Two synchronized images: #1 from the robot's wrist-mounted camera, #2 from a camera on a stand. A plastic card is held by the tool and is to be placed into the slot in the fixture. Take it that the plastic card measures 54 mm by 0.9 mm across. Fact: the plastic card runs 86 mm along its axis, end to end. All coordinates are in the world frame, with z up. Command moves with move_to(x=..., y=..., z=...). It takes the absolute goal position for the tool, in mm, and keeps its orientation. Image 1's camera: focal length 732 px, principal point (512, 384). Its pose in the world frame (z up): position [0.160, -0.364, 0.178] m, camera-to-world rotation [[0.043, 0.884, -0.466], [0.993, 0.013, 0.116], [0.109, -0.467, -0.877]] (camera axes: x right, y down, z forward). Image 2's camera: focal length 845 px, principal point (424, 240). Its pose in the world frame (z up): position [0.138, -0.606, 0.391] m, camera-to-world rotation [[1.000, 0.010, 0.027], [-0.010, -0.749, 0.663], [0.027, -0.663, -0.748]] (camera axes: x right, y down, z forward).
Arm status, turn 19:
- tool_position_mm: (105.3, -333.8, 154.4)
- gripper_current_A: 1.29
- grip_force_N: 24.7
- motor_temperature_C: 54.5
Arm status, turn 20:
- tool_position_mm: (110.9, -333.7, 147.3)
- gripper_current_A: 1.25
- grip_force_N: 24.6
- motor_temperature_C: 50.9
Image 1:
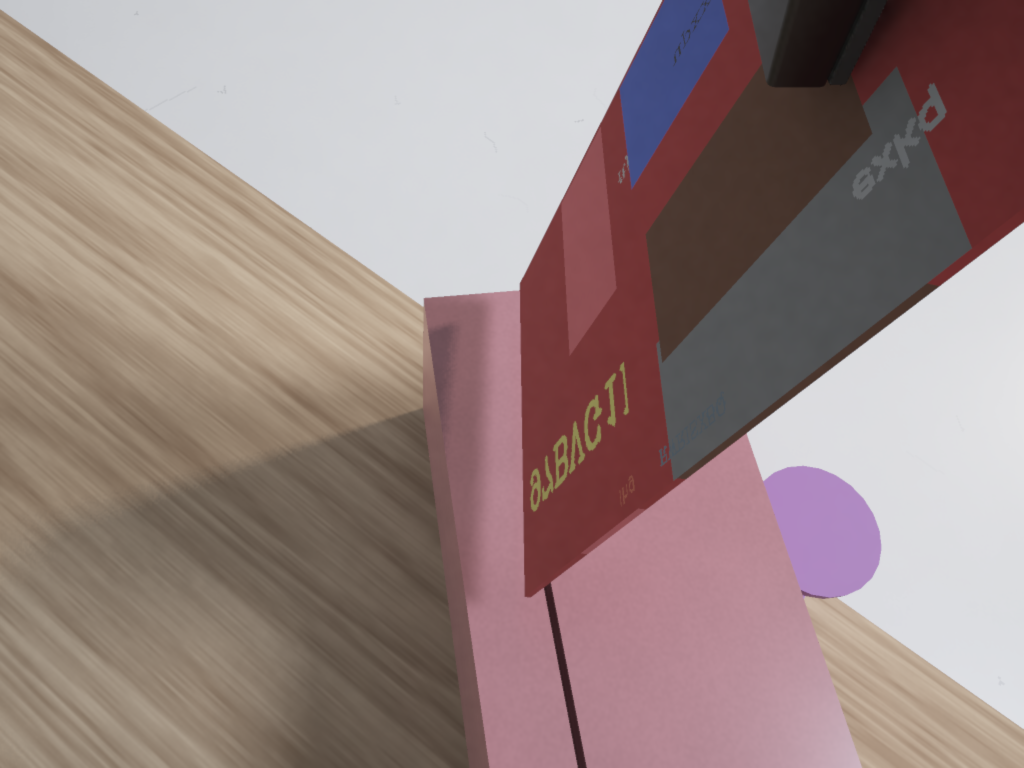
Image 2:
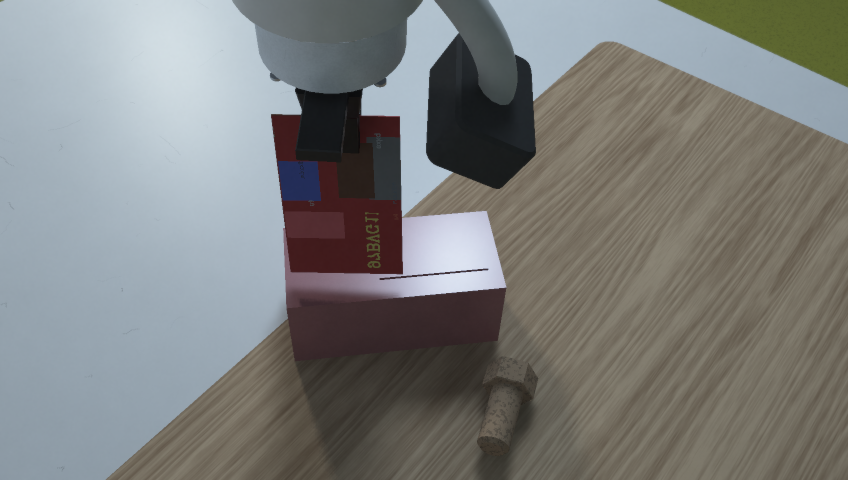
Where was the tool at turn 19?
(105.3, -333.8, 154.4)

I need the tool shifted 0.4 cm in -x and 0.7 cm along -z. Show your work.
Now at (110.9, -333.7, 147.3)
Move by (-4.0, 0.0, -7.0)
x: 110.9 - 4.0 = 106.9
y: -333.7 + 0.0 = -333.7
z: 147.3 - 7.0 = 140.3
=> move_to(x=106.9, y=-333.7, z=140.3)

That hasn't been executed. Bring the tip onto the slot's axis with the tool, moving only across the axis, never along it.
move_to(x=153.4, y=-328.0, z=147.3)

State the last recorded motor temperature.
50.9 C
